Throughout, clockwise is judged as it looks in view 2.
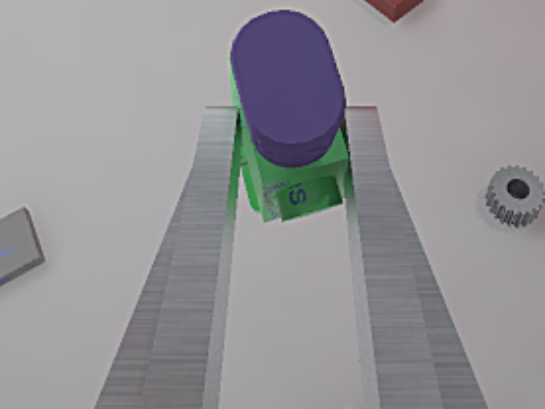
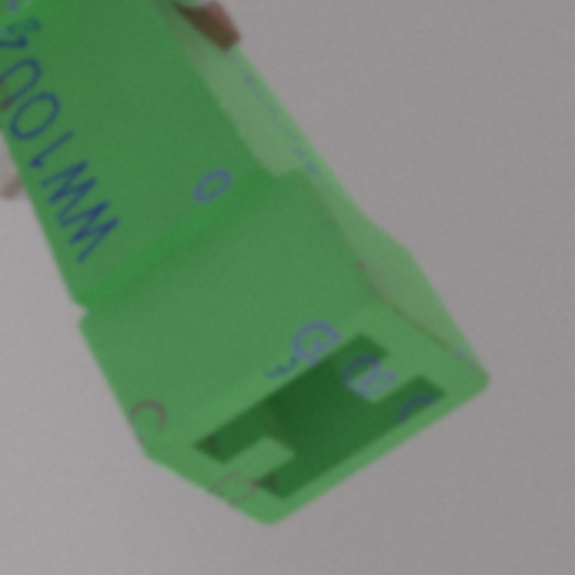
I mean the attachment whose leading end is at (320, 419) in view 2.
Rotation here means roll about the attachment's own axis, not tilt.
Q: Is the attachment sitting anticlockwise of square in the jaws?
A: no
